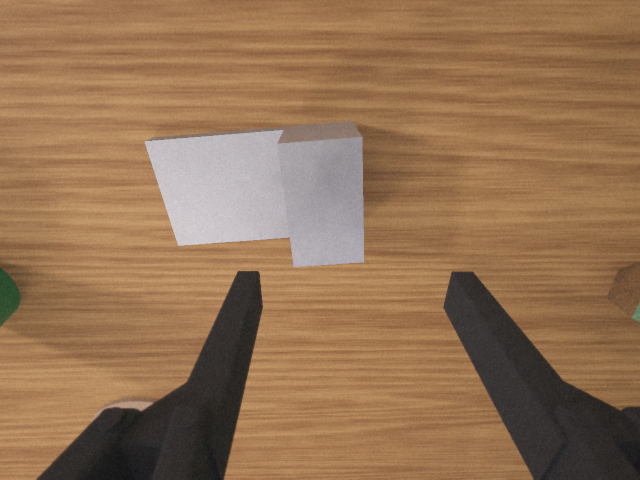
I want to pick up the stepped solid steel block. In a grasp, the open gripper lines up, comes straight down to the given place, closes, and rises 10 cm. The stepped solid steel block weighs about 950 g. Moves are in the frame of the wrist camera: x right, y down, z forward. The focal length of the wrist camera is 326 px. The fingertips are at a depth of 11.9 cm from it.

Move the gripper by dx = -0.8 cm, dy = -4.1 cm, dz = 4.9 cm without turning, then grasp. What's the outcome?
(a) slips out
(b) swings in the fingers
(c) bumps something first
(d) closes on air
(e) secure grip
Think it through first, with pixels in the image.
Open fingertips: [262, 195] and [393, 195]
Their height above the table: 1.5 cm
Way in: clear.
The fingers overlap it by 2.6 cm from their tips.
Width at the pads: 3.5 cm
Once gripped, the pads press on it head-on.
Weight: about 950 g
Center of mass: [291, 191], 1.7 cm horizontally from the middle of where it's gripped
The pads can hold that.
Answer: e

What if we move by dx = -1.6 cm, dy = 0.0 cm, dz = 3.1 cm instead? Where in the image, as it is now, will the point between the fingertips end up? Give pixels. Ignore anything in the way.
[312, 280]

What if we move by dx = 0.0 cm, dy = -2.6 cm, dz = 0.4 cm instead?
[353, 219]
